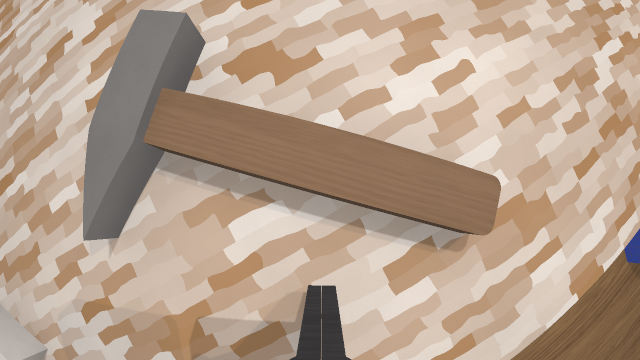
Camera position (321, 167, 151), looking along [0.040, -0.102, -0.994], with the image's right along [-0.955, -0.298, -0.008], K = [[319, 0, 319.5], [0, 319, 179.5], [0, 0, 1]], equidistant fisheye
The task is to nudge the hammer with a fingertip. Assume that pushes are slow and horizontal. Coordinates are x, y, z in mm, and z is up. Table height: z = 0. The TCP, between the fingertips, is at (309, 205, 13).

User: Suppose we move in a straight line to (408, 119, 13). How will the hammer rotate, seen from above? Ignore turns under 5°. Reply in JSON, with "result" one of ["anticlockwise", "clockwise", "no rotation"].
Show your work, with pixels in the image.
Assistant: The push goes from (321, 303) to (186, 67).
In the image, it goes mostly up.
The center of mass is at (151, 109).
The push's line passes right of the center of mass.
Pushing up, right of the center of mass, turns it counterclockwise.
Answer: {"result": "anticlockwise"}

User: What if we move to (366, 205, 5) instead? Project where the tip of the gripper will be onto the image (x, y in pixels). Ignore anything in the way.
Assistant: (208, 259)
